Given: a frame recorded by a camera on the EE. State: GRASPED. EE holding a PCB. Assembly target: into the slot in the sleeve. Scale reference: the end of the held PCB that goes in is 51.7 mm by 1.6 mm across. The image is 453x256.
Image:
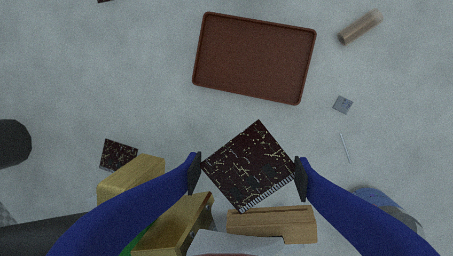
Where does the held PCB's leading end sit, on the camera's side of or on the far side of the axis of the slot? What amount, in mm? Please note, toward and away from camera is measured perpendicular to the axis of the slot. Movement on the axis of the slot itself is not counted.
Camera's side, 3.5 mm

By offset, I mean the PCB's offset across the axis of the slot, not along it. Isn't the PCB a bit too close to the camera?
Yes

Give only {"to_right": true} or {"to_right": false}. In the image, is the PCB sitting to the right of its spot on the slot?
{"to_right": true}

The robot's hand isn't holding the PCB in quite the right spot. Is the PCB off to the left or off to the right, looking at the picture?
It's off to the right.

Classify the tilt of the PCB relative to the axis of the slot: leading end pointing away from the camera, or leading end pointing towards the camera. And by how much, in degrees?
Towards, 1°

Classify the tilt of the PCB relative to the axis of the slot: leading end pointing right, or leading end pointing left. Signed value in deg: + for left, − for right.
-32

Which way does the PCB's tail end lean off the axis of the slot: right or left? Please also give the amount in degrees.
Left, 32°

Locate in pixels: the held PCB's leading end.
(270, 194)

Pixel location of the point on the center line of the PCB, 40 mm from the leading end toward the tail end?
(233, 150)

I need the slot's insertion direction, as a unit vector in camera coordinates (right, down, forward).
[0.13, 0.96, 0.24]

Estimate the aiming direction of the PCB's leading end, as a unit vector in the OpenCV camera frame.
[0.63, 0.77, 0.12]

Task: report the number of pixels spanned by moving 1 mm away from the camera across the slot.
0.8

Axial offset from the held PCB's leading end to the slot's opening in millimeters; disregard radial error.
14.7 mm

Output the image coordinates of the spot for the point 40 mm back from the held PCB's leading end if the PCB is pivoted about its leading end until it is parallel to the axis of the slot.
(264, 138)

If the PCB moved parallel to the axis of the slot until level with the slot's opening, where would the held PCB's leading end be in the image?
(272, 213)

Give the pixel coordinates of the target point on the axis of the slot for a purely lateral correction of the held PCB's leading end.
(266, 192)

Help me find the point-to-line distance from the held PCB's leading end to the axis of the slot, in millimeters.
4.2 mm
